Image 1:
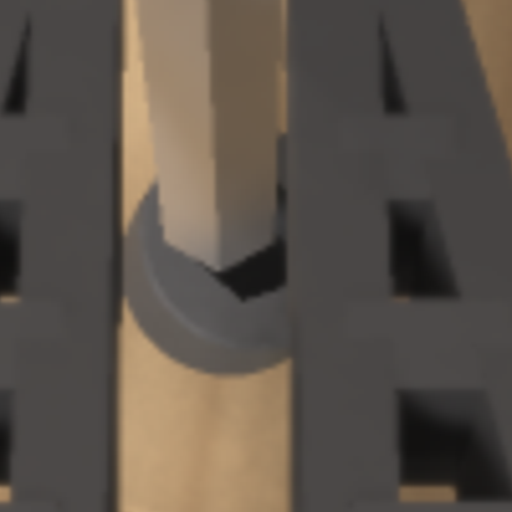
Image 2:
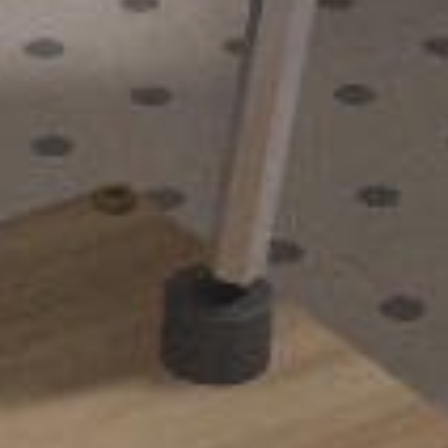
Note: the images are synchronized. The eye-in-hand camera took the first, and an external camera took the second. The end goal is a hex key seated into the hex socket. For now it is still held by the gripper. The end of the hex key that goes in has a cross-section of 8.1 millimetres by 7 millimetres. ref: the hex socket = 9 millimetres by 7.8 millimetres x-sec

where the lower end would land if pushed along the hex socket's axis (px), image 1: [208, 228]
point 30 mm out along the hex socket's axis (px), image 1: [349, 122]
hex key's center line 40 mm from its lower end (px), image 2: [278, 24]
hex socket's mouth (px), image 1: [254, 236]
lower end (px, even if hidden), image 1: [219, 213]
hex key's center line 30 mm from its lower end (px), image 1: [213, 65]
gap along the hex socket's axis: 4.7 mm
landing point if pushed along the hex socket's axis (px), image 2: [232, 299]
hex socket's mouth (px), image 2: [218, 290]

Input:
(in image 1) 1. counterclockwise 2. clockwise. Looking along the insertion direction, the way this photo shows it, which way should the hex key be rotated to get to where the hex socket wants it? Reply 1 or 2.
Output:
2

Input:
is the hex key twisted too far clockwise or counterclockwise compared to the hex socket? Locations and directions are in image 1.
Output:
counterclockwise
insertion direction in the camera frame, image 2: [-0.02, 0.78, 0.63]

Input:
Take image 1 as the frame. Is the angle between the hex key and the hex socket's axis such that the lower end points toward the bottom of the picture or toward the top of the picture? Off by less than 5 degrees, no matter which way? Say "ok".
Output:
ok

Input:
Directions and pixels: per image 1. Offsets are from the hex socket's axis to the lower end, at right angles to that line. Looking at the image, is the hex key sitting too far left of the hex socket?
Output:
Yes

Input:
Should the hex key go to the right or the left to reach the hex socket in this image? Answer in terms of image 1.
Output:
The right
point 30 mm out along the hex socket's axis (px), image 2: [227, 91]
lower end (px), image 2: [234, 269]
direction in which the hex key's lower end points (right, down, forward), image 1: [0.02, 0.34, 0.94]

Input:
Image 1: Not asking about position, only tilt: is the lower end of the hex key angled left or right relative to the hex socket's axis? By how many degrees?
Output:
right, 10 degrees

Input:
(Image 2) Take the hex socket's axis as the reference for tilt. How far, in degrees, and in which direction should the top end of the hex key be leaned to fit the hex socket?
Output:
6° to the left

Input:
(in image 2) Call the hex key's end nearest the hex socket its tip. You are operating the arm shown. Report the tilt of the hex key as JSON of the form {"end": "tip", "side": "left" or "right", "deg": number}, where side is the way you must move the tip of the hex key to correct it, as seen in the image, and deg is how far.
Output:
{"end": "tip", "side": "right", "deg": 6}

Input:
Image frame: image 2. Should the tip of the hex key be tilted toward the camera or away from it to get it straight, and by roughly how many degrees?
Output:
Toward the camera, 8°

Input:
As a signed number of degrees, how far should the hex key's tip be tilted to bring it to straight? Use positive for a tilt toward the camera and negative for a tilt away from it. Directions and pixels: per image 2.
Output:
+8°
